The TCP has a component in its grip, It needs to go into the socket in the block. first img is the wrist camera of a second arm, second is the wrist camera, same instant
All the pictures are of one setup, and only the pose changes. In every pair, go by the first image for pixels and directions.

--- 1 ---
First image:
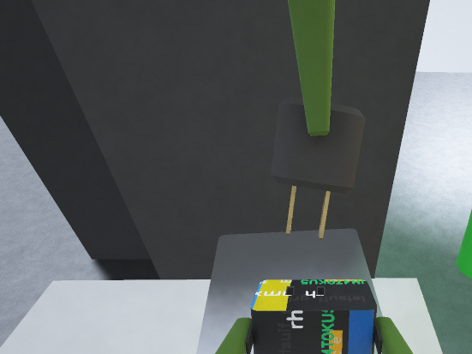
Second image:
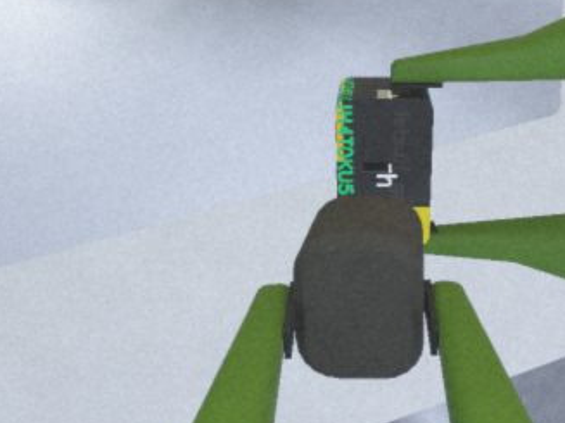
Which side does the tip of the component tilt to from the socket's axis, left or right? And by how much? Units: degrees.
Left, 9°

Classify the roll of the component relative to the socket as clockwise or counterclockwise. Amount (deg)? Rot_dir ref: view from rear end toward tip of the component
Counterclockwise, 1°

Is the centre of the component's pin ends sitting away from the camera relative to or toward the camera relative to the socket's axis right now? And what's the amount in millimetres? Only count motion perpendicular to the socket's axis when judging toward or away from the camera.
Away, 0.2 mm

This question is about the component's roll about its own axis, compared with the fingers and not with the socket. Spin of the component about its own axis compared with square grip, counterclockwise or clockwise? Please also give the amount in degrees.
Counterclockwise, 1°

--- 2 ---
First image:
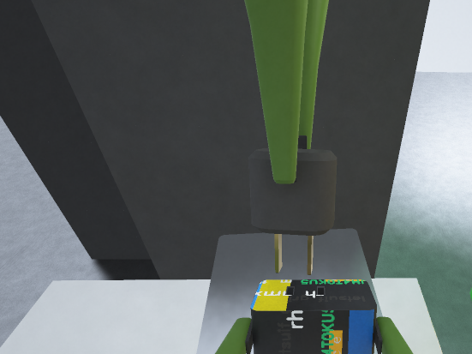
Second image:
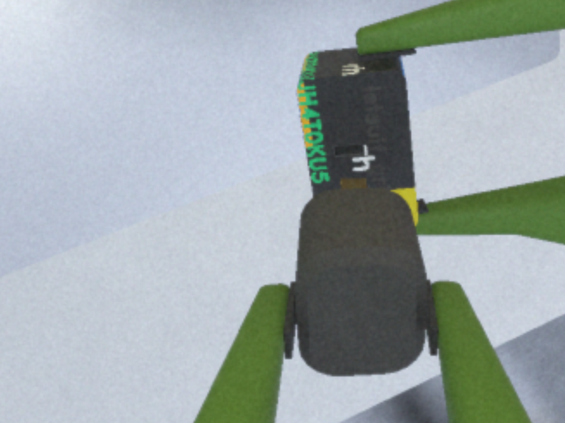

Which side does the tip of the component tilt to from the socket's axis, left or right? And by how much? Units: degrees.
Left, 1°

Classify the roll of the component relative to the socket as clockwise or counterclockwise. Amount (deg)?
Clockwise, 6°

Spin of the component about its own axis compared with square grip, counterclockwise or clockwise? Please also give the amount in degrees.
0°
